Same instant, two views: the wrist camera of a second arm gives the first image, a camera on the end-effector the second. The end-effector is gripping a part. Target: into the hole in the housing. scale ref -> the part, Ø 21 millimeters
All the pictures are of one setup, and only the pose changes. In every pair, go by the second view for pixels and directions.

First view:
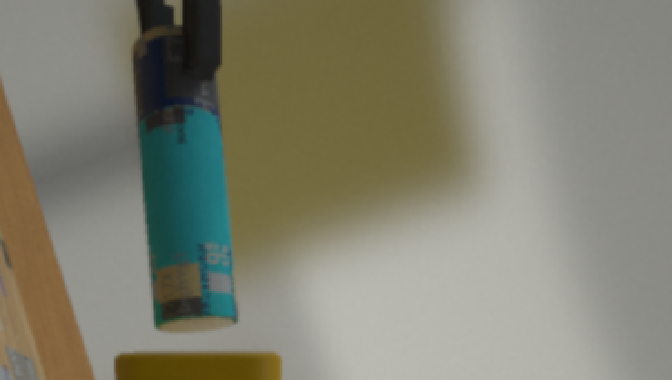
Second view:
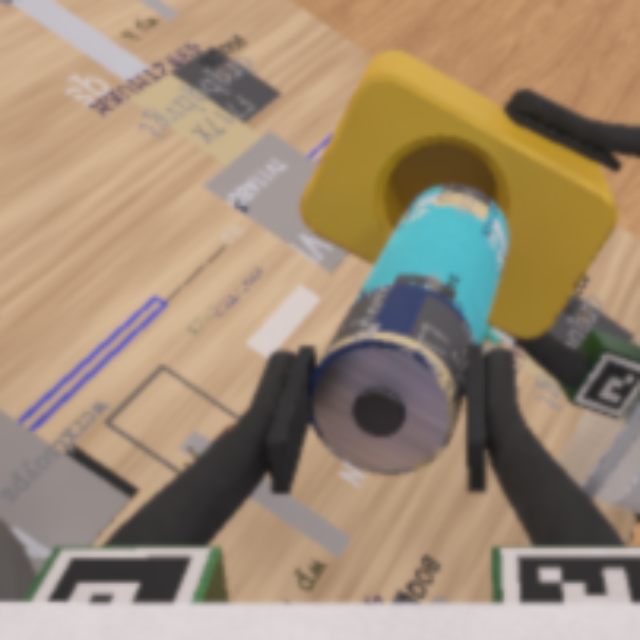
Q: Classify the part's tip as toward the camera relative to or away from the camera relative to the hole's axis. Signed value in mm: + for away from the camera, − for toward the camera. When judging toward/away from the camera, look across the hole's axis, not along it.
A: 4.3

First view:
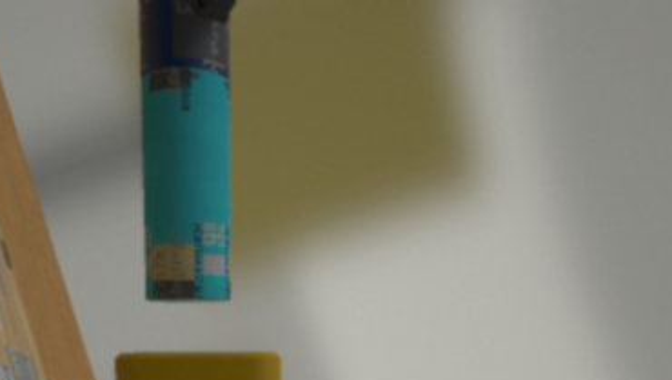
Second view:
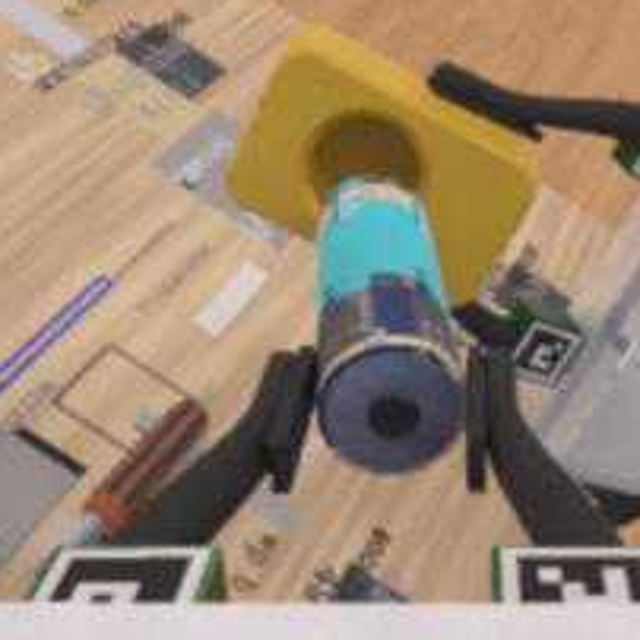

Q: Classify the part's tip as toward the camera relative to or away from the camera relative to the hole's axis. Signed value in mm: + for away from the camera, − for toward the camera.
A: 5.9
